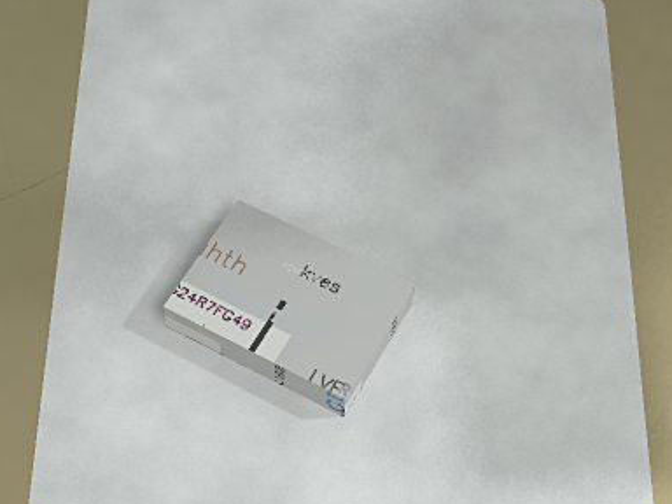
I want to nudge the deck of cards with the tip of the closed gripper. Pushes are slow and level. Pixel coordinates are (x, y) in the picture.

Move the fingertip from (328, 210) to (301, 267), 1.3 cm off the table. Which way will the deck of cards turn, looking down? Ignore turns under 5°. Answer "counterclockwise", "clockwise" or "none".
none
